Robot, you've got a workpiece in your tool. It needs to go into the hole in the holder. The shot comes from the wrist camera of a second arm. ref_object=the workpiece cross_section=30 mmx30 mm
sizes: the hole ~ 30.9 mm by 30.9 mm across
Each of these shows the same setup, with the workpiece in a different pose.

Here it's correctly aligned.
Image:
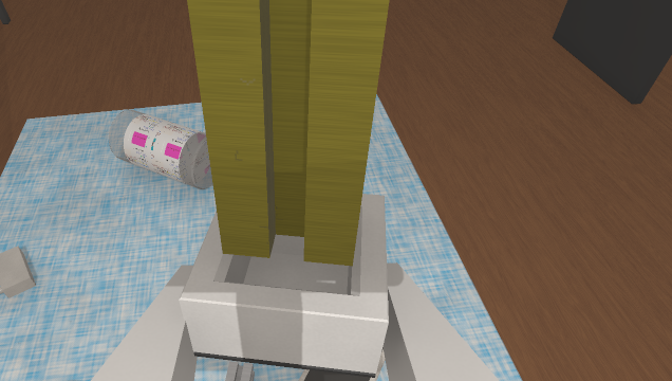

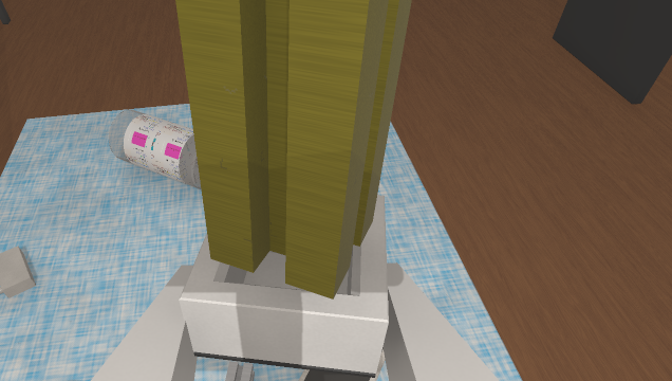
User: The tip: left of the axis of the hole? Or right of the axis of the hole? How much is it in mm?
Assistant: Right, 0.4 mm
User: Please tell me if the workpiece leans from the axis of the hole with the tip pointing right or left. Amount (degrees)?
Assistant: Left, 1°
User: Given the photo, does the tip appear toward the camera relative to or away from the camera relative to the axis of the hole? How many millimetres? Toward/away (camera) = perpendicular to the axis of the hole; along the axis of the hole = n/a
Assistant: Toward, 6.5 mm

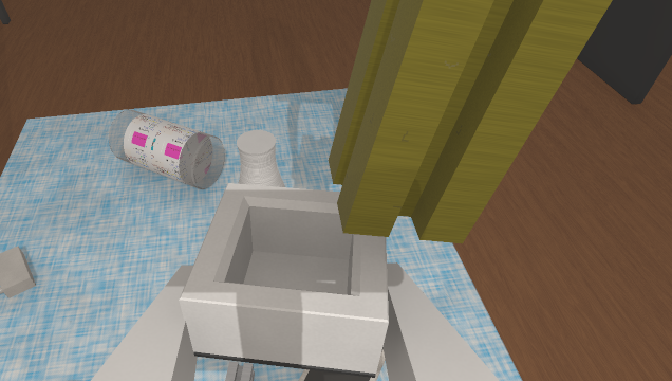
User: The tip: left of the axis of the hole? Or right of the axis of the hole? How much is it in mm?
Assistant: Right, 23.7 mm
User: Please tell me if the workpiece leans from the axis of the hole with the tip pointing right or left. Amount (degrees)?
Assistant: Left, 10°
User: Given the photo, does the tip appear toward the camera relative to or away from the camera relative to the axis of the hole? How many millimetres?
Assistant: Away, 10.2 mm

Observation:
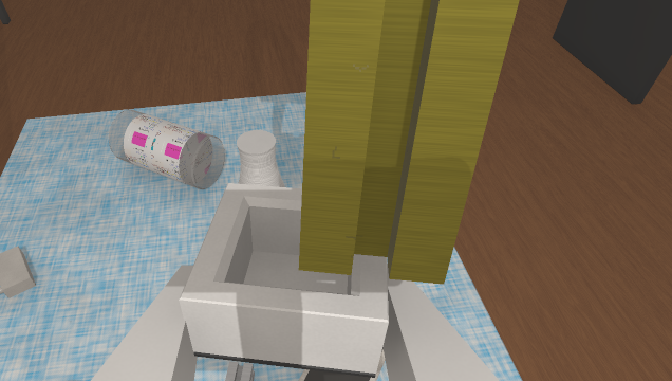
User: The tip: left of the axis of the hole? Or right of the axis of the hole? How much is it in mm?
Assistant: Right, 18.4 mm
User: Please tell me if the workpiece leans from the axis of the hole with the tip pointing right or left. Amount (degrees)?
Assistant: 0°
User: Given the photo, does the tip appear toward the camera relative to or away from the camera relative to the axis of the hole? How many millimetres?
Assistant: Toward, 6.9 mm

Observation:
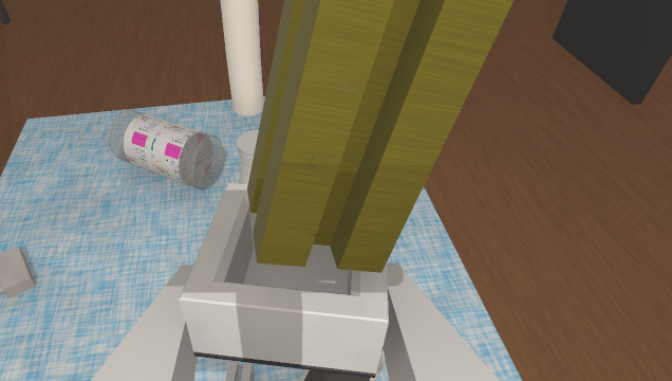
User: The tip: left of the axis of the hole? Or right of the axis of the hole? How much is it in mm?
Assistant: Right, 3.8 mm
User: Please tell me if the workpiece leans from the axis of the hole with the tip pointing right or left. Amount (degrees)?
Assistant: Left, 13°
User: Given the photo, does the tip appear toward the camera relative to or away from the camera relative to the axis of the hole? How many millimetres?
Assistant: Toward, 1.3 mm

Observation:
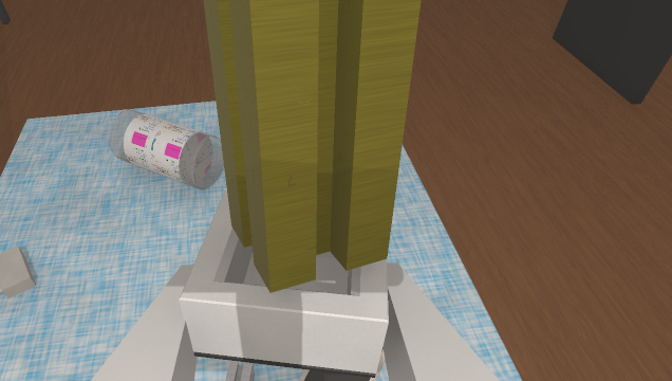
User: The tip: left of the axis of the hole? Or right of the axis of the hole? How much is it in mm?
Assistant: Right, 2.6 mm
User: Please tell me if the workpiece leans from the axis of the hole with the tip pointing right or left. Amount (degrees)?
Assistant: Right, 2°
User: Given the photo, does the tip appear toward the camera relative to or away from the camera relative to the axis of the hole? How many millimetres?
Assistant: Toward, 2.8 mm

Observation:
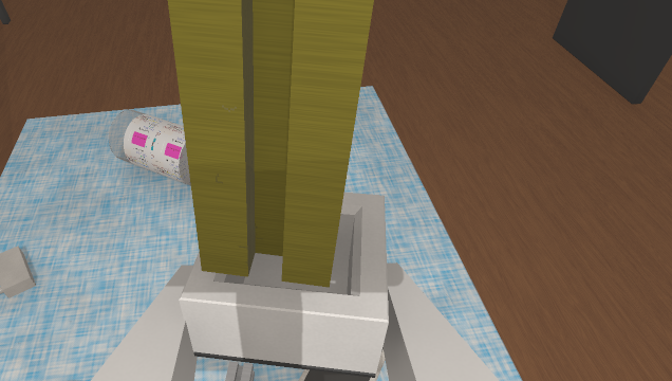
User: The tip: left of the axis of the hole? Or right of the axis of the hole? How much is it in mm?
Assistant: Left, 5.1 mm
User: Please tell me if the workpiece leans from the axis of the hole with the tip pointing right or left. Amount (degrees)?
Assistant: Left, 3°
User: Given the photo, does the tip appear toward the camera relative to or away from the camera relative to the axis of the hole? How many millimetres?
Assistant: Toward, 2.0 mm

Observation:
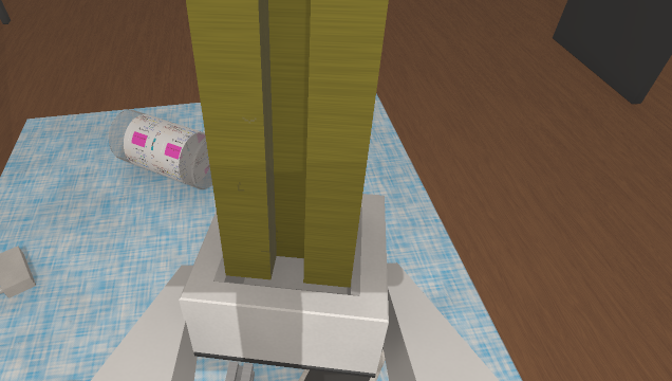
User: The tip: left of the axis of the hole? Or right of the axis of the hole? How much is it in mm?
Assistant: Right, 0.1 mm
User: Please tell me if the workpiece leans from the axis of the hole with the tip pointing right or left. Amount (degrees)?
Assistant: 0°
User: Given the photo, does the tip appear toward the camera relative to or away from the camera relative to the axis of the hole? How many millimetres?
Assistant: Toward, 0.4 mm
